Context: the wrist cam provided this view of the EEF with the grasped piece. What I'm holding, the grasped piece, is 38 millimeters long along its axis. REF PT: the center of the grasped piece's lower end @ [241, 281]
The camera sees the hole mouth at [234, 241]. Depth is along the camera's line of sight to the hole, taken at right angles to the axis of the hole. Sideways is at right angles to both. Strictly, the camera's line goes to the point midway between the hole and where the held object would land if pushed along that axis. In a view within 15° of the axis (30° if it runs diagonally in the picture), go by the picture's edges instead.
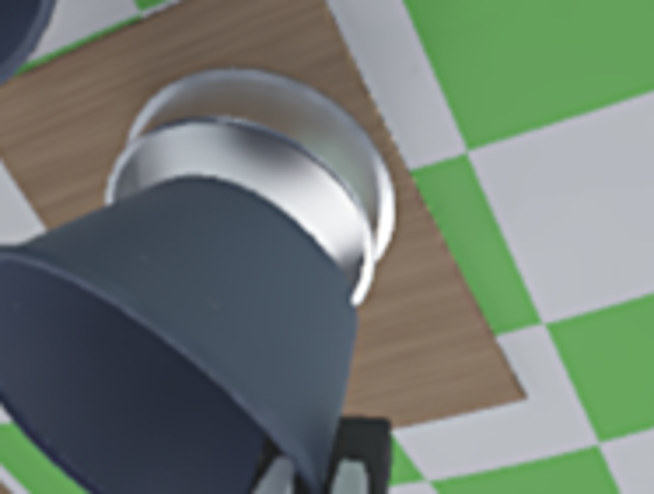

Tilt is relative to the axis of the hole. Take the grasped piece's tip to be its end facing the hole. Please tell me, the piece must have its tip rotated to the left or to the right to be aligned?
To the left.
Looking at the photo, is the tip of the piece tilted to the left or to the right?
To the right.
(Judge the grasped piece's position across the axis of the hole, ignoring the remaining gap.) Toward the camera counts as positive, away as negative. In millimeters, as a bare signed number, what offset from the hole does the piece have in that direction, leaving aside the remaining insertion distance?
6.4
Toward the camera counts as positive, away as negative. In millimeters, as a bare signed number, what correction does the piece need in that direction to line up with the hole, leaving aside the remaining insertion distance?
-6.4
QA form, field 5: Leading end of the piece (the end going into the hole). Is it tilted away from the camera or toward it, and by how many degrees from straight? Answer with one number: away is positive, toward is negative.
-8.5°
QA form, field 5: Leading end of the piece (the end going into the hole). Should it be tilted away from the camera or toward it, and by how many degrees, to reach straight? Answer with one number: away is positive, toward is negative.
8.5°
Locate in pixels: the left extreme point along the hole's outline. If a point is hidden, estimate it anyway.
[113, 185]
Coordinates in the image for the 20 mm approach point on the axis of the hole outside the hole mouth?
[205, 309]
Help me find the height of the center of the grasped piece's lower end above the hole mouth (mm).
16.5 mm
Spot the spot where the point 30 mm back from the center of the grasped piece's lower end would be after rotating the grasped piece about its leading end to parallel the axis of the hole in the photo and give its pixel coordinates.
[193, 408]
